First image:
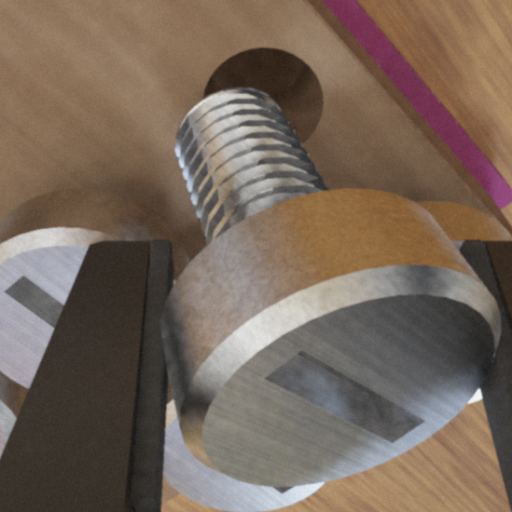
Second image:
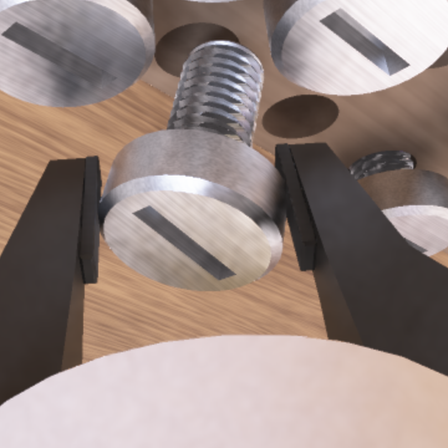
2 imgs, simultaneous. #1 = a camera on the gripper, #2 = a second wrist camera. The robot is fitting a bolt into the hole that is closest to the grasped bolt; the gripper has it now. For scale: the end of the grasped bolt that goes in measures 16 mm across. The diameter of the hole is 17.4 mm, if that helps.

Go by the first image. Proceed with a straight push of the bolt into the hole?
No. Tilt the bolt's back end 13.4° left and 10.2° toward the camera, pivoting on its leading end. Shift the bolt 4.9 mm right and 1.3 mm toward the camera. Then slide it straight in.
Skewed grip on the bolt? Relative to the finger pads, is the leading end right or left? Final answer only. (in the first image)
Left
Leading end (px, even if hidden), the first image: (230, 134)
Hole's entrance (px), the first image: (262, 105)
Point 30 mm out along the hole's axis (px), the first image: (278, 220)
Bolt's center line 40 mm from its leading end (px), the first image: (342, 380)
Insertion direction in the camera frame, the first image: [0.00, -0.47, 0.88]
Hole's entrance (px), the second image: (197, 52)
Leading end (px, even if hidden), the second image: (224, 68)
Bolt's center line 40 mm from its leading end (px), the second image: (188, 233)
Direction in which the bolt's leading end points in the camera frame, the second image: [0.22, -0.73, 0.64]
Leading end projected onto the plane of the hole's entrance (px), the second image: (221, 44)
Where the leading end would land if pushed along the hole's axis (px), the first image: (229, 116)
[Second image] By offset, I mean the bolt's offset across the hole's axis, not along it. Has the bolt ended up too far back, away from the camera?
No
